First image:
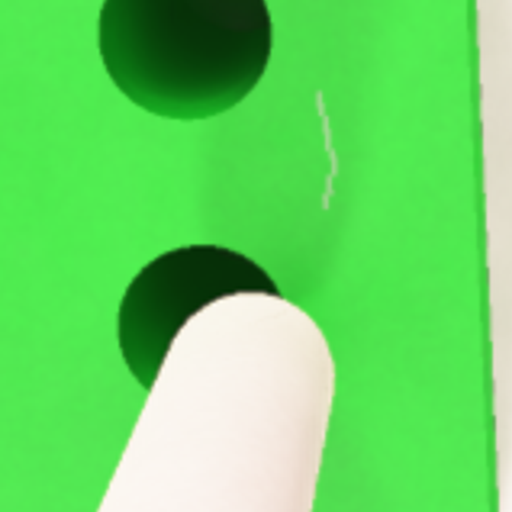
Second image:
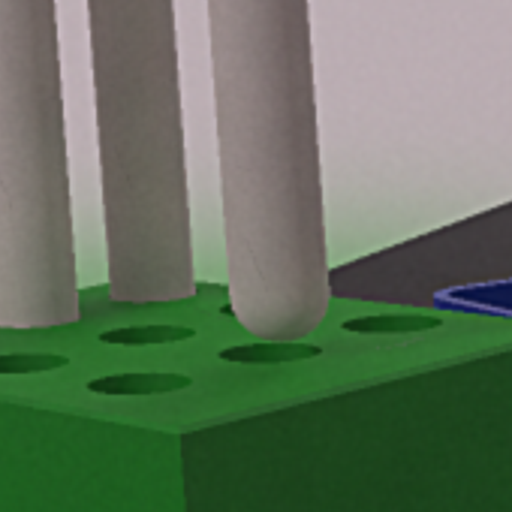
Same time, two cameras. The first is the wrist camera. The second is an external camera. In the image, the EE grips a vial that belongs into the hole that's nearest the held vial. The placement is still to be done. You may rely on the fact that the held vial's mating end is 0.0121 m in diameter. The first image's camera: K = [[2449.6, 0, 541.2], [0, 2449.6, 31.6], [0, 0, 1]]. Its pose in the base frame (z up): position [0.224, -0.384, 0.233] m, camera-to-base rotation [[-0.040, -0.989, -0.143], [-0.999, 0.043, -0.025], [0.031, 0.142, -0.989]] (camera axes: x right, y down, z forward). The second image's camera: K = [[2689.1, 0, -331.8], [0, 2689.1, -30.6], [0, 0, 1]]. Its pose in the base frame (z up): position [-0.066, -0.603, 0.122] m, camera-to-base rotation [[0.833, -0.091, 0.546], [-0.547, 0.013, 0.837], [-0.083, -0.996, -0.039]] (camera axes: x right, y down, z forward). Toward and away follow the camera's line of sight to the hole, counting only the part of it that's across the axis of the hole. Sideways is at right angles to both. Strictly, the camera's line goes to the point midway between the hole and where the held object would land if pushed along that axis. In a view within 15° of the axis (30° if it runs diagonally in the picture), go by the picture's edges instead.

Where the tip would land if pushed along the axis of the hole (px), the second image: (284,358)
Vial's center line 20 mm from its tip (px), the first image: (231,439)
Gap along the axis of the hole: 2 mm
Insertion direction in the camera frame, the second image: [0.08, 1.00, 0.04]
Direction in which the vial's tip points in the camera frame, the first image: [-0.03, -0.14, 0.99]
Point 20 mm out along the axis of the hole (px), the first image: (171,406)
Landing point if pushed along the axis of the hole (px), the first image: (259,348)
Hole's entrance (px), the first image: (202,328)
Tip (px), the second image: (282,340)
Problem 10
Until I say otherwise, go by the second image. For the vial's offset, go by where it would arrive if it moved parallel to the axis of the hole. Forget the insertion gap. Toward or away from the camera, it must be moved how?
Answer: Away from the camera
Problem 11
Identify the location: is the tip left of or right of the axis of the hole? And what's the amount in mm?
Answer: 2 mm right
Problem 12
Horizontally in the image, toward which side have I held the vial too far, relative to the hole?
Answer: The right.
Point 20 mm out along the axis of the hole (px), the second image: (257,194)
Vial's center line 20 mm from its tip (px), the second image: (270,179)
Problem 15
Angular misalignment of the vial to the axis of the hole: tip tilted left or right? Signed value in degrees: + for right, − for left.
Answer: 0
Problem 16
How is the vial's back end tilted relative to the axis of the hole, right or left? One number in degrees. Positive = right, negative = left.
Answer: 0
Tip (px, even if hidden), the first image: (256,356)
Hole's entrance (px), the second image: (269,352)
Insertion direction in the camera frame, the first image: [-0.03, -0.14, 0.99]
